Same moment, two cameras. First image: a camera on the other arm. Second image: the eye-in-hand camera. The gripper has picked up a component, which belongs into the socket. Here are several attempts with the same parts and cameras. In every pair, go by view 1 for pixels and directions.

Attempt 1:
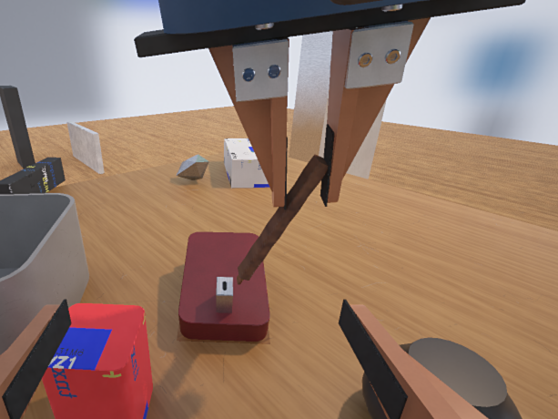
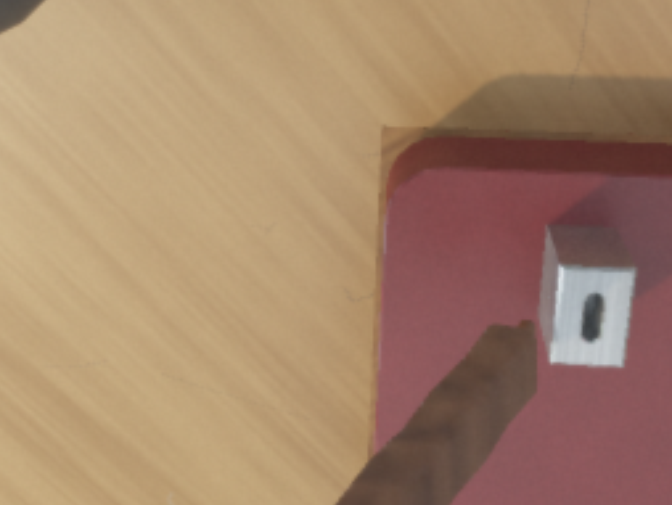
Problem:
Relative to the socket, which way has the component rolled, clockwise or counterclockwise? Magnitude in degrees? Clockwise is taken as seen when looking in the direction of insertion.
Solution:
Counterclockwise, 5°
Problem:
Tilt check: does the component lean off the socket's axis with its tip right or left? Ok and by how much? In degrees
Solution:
Left, 24°
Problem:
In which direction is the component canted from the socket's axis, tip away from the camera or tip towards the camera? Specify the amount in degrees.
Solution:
Towards, 6°
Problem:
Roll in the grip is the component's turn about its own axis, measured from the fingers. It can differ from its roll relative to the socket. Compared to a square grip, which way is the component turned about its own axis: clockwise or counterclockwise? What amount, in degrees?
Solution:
Counterclockwise, 6°
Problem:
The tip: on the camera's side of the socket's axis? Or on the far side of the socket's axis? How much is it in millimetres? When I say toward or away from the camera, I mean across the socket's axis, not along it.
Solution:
Far side, 3 mm
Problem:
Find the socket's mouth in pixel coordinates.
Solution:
(224, 285)
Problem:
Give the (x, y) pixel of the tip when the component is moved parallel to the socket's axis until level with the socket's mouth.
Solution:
(237, 282)

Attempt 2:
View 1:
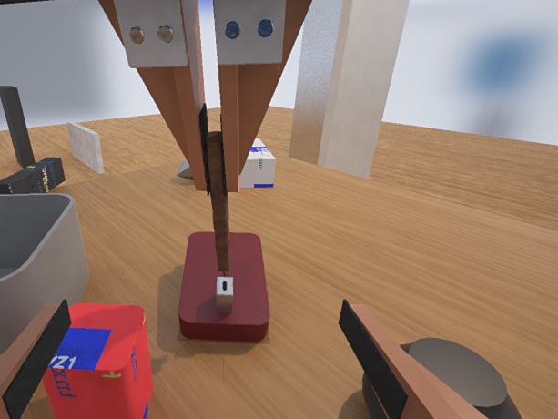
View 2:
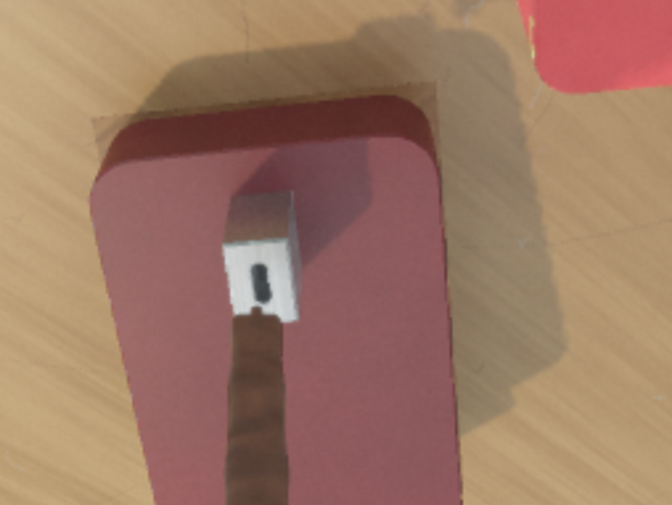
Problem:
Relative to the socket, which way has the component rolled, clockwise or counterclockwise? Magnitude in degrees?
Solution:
Clockwise, 8°
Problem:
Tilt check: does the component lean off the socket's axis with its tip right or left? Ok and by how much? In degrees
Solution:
Right, 4°
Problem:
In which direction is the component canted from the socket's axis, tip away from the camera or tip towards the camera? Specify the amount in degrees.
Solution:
Away, 4°
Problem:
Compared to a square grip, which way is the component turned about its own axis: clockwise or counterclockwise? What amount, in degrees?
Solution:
0°
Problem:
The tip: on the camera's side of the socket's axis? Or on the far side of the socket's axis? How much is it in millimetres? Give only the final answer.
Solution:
0 mm
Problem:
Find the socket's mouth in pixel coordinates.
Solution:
(224, 285)
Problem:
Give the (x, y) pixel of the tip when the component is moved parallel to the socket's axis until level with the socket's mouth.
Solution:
(224, 285)
